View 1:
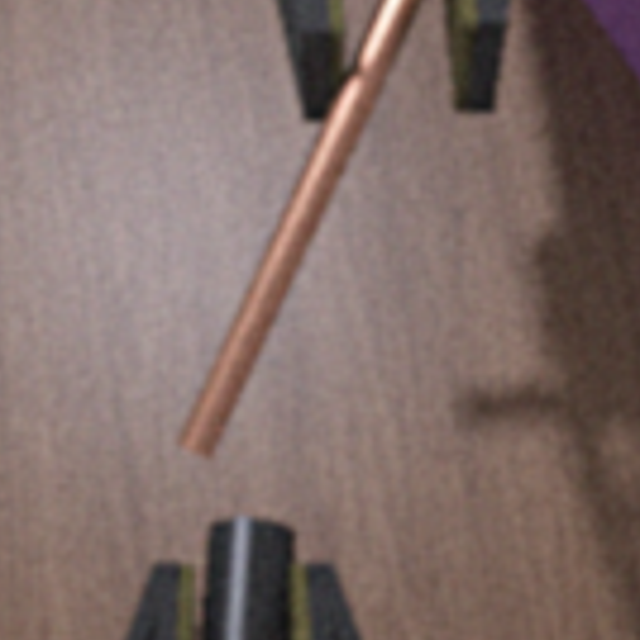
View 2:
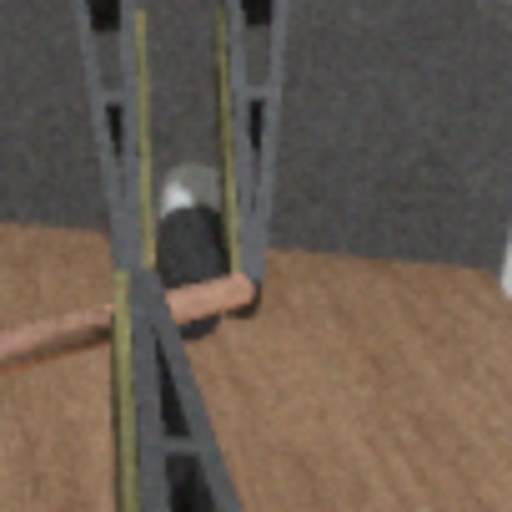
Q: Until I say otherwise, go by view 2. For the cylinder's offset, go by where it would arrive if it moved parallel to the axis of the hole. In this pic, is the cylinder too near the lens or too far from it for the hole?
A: Too near
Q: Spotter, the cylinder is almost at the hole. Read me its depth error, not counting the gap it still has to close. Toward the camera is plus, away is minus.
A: +6.8 mm
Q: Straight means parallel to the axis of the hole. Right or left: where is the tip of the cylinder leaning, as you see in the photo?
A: right
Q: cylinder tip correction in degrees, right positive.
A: -21
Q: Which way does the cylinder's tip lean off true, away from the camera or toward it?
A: Away
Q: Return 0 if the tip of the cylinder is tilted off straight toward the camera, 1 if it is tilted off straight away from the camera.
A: 1
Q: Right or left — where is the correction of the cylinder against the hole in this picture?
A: Left
